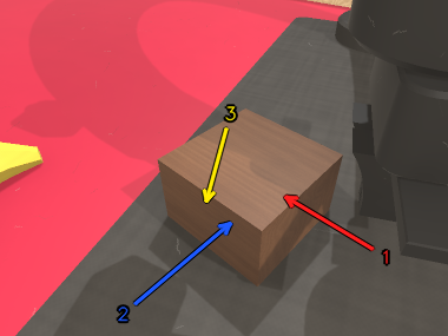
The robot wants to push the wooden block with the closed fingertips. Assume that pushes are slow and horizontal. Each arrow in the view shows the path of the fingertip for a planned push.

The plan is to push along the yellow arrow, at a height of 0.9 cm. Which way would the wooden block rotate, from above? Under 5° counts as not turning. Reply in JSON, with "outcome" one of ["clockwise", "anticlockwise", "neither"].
{"outcome": "anticlockwise"}
